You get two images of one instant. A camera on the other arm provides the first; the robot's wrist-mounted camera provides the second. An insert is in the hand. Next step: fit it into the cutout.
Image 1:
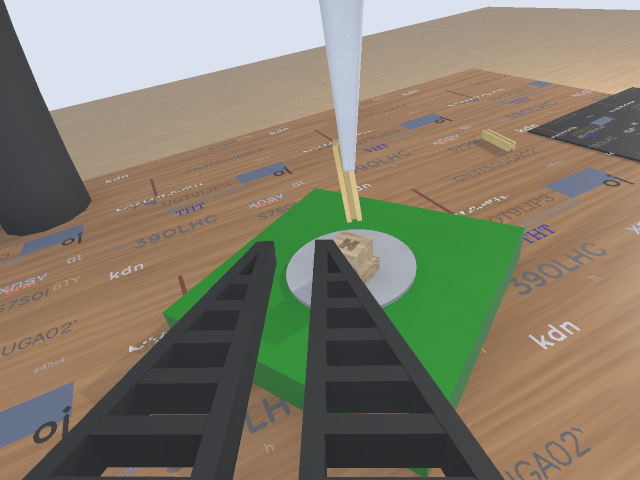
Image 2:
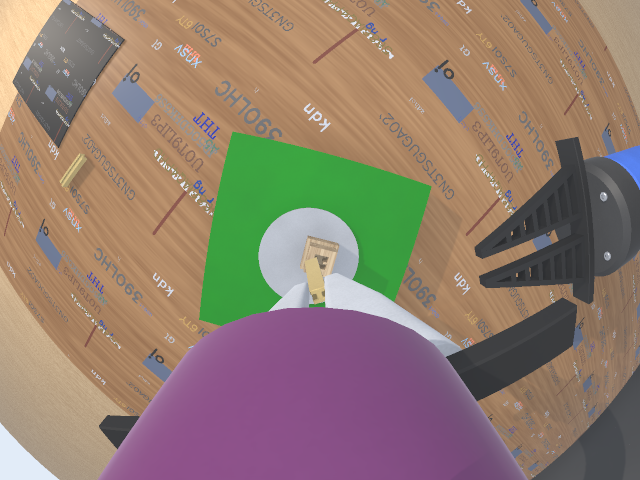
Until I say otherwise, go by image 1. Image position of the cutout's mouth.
(348, 243)
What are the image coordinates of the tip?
(354, 217)
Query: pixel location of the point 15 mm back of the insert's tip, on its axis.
(349, 191)
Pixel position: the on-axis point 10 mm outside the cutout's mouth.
(346, 227)
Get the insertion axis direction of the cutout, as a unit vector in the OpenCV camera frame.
[0.14, 0.81, 0.56]
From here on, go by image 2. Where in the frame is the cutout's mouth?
(320, 262)
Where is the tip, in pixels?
(312, 264)
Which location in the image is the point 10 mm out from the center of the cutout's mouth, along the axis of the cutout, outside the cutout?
(321, 267)
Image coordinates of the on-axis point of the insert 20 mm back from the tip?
(315, 278)
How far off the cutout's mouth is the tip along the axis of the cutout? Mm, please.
12.1 mm
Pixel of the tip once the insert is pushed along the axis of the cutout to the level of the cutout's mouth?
(311, 258)
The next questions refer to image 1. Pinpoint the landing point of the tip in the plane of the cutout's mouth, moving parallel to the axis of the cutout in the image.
(356, 238)
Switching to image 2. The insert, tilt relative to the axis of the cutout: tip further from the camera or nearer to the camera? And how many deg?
Nearer, 3°
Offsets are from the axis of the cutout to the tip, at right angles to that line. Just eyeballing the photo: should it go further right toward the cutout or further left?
It should go further right.
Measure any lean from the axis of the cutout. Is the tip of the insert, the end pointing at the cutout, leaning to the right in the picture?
No
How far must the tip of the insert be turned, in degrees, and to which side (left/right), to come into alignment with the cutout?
3 degrees, right
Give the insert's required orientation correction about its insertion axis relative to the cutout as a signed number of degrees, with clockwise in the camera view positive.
33°
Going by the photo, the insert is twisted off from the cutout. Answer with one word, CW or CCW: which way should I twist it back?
CW
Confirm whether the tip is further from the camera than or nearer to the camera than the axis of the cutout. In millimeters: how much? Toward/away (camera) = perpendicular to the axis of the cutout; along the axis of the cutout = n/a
Nearer, 3.3 mm
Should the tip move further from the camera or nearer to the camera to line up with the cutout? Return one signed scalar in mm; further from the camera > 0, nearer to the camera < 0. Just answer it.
3.3
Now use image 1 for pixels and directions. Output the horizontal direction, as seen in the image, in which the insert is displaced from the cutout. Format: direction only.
right
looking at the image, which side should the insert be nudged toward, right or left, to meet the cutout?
left
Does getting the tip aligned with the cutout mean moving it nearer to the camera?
Yes
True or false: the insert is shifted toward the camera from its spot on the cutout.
False
